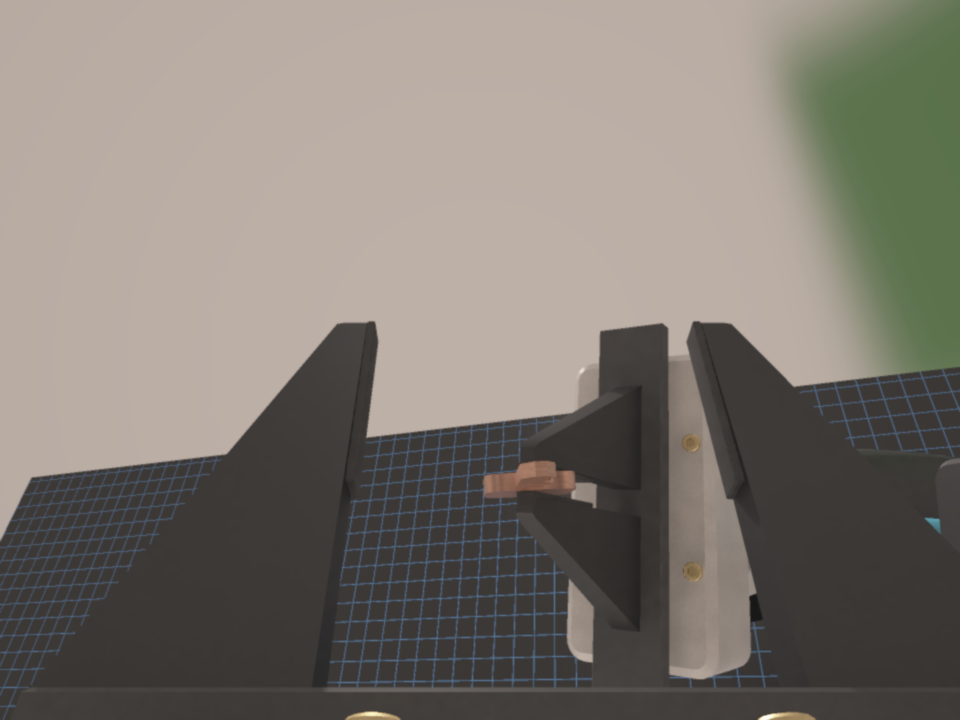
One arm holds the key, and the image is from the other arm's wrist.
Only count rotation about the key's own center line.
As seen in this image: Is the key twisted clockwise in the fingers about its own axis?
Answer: No

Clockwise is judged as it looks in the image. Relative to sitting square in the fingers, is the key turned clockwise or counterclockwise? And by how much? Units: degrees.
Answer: 6° counterclockwise

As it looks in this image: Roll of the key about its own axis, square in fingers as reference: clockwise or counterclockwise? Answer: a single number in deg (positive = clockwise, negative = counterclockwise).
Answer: -6
